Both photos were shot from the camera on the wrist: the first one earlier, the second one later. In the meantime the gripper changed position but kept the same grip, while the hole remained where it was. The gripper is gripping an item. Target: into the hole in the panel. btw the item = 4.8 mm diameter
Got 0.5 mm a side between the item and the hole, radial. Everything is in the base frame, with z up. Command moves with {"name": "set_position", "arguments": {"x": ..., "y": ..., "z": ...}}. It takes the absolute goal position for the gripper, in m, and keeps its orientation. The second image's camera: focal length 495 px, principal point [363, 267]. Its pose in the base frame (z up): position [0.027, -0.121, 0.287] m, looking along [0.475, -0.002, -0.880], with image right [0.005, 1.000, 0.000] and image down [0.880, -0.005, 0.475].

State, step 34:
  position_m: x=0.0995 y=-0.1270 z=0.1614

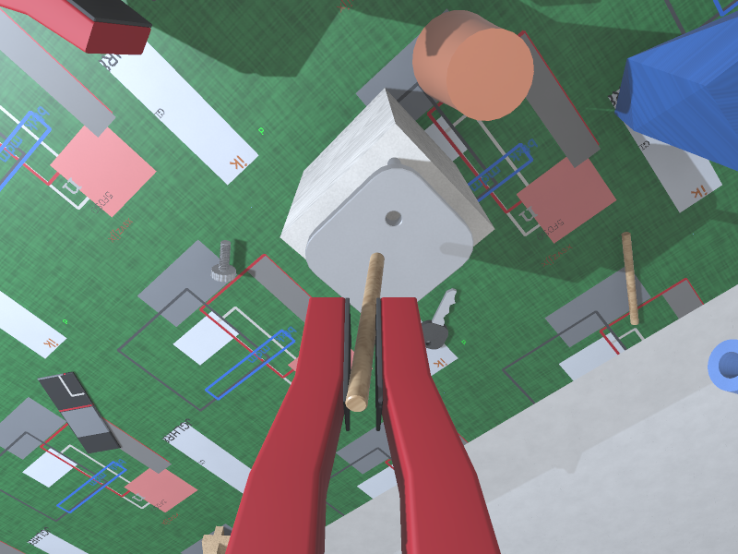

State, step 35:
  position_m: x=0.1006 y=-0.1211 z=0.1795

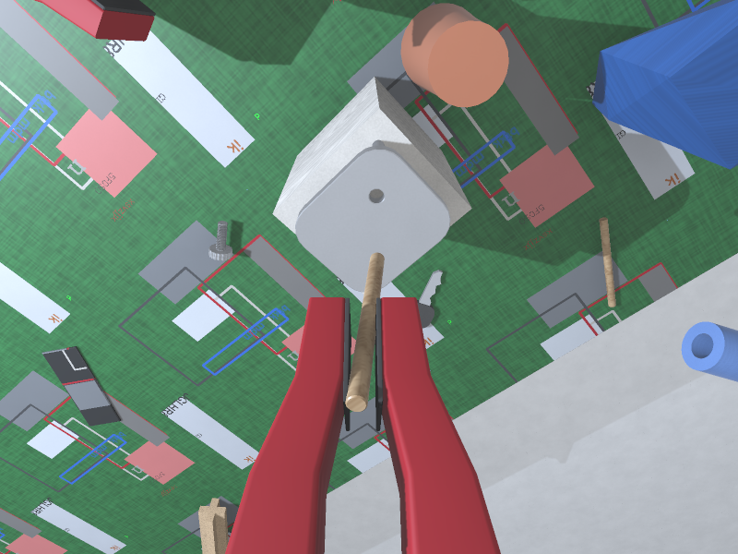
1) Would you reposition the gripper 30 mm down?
{"name": "set_position", "arguments": {"x": 0.1006, "y": -0.1211, "z": 0.1495}}
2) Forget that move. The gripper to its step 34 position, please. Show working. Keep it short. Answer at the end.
Now at x=0.1006 y=-0.1211 z=0.1795
Move by x=-0.0011 y=-0.0059 z=-0.0181
x: 0.1006 - 0.0011 = 0.0995
y: -0.1211 - 0.0059 = -0.1270
z: 0.1795 - 0.0181 = 0.1614
Answer: {"name": "set_position", "arguments": {"x": 0.0995, "y": -0.1270, "z": 0.1614}}
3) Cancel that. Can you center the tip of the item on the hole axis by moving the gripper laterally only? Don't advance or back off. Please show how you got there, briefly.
Now at x=0.1006 y=-0.1211 z=0.1795
Move by x=-0.0087 y=0.0006 z=0.0000
x: 0.1006 - 0.0087 = 0.0919
y: -0.1211 + 0.0006 = -0.1205
z: 0.1795 + 0.0000 = 0.1795
Answer: {"name": "set_position", "arguments": {"x": 0.0919, "y": -0.1205, "z": 0.1795}}
